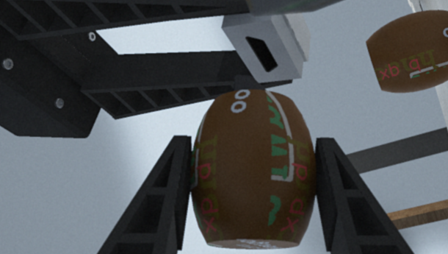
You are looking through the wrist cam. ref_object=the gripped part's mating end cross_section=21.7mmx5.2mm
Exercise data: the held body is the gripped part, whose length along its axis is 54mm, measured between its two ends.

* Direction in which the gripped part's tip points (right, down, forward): [0.01, -0.93, 0.38]
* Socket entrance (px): [263, 54]
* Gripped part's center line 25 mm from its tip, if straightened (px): [243, 149]

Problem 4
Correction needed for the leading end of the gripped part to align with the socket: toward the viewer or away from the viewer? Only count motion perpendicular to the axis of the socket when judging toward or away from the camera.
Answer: Away
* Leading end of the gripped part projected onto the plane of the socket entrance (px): [260, 44]

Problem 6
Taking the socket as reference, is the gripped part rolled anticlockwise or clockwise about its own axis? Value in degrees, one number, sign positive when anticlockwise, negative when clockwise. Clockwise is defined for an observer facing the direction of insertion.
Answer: 2

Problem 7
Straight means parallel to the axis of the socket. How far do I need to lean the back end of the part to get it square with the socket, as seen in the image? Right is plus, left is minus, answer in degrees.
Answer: -8°

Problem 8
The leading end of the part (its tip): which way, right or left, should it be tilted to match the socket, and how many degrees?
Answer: Right, 8°

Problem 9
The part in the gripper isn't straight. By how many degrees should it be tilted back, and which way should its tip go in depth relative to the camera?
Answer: 8°, tip away from the camera
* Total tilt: 11°
